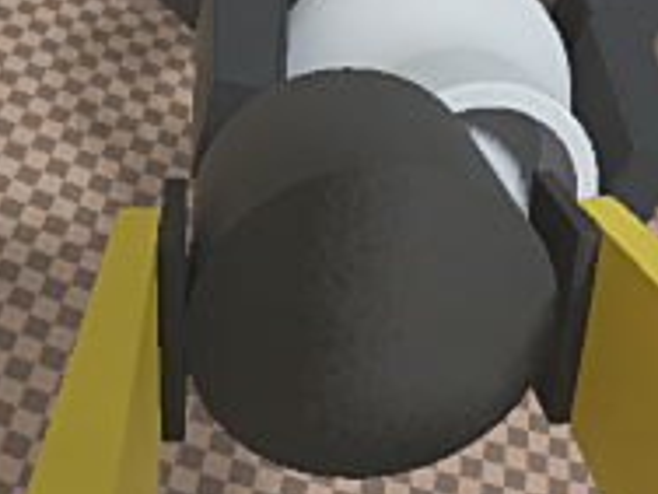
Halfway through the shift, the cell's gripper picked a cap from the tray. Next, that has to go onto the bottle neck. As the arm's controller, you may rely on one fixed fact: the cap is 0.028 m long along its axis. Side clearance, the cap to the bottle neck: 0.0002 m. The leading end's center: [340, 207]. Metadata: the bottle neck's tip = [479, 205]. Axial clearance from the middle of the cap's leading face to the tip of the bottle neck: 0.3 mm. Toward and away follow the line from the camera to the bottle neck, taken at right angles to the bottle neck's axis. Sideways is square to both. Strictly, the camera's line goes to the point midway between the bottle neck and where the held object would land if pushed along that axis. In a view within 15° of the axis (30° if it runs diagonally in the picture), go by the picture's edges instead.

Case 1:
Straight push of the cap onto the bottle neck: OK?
Not yet. Shift the cap 14.5 mm right and 7.5 mm away from the camera. Then guide it straight on.
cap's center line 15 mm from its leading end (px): [357, 269]
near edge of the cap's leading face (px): [280, 81]
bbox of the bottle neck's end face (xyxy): [358, 88, 593, 311]
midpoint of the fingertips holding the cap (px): [358, 268]
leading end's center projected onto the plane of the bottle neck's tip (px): [340, 206]
